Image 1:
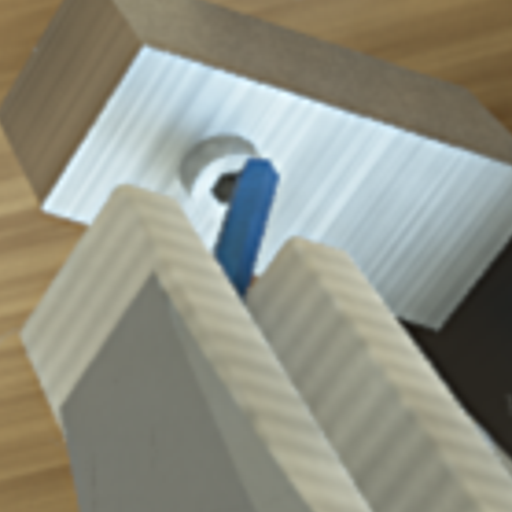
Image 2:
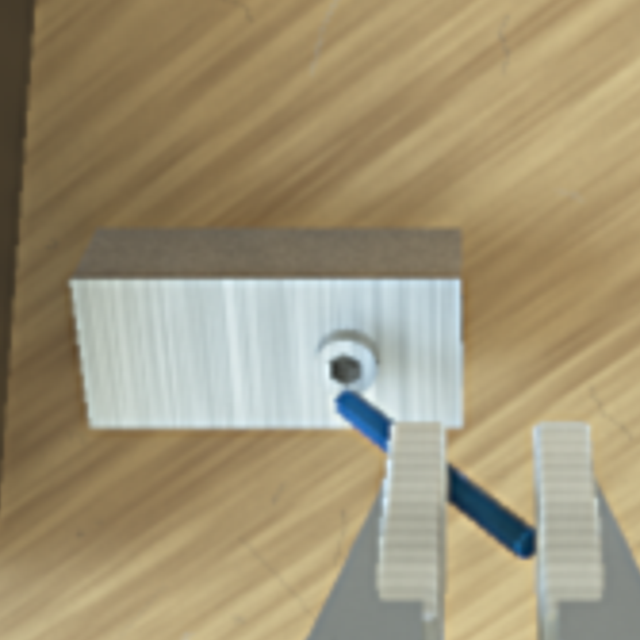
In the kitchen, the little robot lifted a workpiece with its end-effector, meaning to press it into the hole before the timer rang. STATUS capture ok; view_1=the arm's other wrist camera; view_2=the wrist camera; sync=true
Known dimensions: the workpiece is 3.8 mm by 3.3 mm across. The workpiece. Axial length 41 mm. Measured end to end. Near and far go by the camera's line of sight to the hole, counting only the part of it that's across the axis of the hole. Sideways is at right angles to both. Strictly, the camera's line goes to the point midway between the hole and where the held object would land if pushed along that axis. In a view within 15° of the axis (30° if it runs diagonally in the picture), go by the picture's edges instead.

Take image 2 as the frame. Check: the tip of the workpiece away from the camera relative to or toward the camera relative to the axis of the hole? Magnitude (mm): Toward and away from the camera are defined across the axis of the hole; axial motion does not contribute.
away, 3.3 mm
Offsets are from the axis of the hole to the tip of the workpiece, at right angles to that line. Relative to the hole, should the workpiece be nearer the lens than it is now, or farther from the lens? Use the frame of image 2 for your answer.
Nearer
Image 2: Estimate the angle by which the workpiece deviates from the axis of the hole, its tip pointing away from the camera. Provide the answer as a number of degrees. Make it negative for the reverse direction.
8
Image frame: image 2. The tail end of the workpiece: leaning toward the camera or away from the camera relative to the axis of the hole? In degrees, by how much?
toward, 8°
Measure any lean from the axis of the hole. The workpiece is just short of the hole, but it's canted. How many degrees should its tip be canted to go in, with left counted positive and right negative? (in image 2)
-32°
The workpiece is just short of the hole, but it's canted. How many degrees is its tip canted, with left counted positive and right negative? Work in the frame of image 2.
+32°
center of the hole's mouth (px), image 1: (232, 187)
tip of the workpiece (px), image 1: (259, 173)
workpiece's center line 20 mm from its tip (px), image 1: (232, 262)
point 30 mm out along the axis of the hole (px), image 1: (382, 410)
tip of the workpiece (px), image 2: (345, 401)
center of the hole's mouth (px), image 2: (345, 369)
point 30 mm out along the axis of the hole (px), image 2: (325, 494)
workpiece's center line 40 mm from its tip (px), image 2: (522, 540)
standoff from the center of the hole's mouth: 2.0 mm
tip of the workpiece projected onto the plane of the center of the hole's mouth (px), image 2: (346, 393)
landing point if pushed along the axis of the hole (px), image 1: (250, 160)
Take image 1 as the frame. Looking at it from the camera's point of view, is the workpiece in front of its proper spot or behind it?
front
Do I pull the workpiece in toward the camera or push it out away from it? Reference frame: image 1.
Push it out away from the camera, 1.8 mm.
